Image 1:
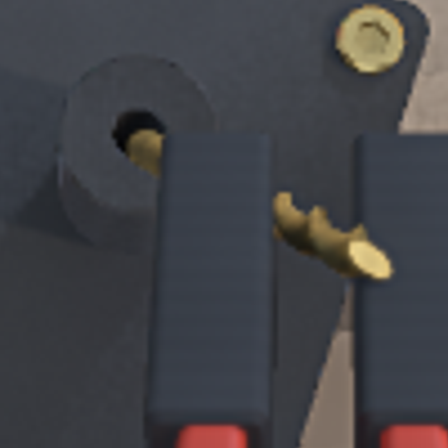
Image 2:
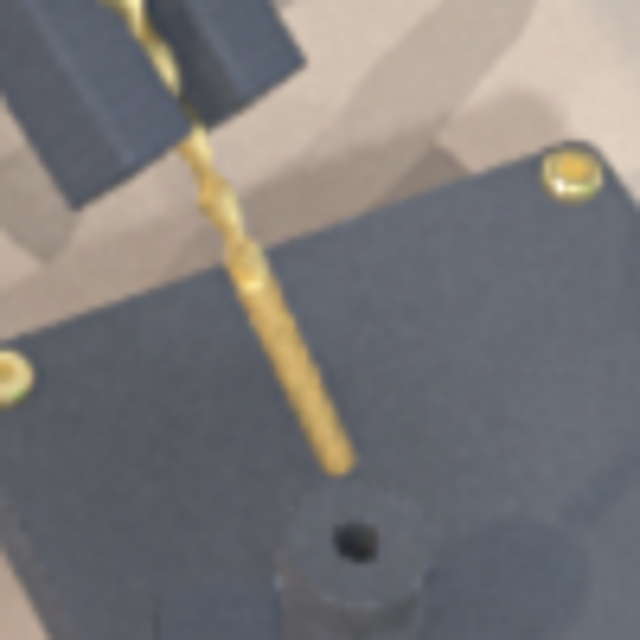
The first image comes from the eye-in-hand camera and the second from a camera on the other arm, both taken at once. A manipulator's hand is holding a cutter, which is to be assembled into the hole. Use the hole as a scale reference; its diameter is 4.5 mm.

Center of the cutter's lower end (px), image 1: (144, 148)
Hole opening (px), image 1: (138, 133)
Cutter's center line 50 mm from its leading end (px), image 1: (327, 238)
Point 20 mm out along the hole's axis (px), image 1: (144, 79)
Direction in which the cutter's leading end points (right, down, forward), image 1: [-0.30, -0.09, 0.95]
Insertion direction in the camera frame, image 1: [-0.10, 0.23, 0.97]
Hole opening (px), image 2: (358, 540)
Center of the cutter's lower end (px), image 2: (339, 463)
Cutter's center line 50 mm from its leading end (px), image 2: (154, 68)
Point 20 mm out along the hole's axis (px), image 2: (380, 415)
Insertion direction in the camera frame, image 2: [0.01, 0.54, 0.84]
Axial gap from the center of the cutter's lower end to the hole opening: 9.4 mm
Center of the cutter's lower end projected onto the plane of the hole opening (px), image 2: (330, 520)
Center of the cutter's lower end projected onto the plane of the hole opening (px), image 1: (142, 170)

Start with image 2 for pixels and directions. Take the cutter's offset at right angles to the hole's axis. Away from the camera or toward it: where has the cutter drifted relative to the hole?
Away from it

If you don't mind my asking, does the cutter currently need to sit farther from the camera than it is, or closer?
closer

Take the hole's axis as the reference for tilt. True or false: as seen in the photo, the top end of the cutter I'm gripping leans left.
True
